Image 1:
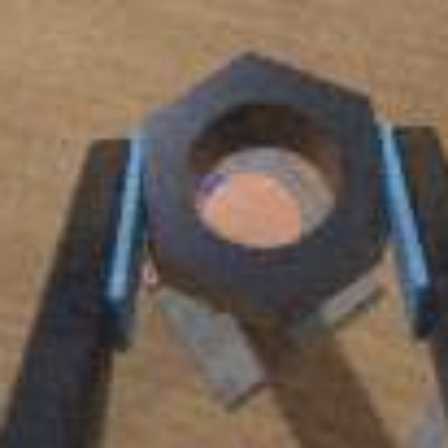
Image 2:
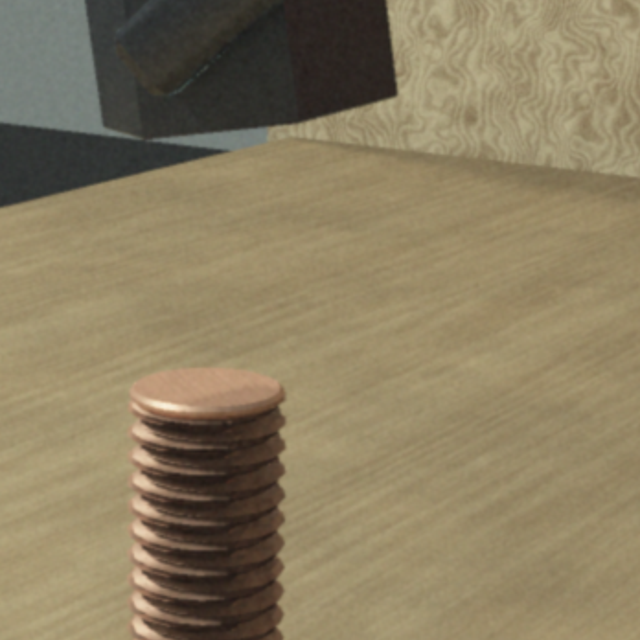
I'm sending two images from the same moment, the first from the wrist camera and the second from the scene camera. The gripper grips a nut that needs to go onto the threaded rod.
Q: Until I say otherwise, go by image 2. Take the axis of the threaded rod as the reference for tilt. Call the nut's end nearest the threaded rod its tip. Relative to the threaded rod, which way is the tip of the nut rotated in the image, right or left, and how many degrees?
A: Right, 8 degrees

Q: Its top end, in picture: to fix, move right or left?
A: right

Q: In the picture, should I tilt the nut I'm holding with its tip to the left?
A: Yes

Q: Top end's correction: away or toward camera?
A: toward

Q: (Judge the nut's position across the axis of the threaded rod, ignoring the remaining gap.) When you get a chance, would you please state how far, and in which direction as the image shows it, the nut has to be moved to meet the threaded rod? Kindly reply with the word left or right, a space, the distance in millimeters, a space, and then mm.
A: left 4.8 mm

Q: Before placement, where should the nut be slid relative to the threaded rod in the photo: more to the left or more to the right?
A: It should be slid more to the left.

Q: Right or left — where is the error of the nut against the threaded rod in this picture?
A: Right
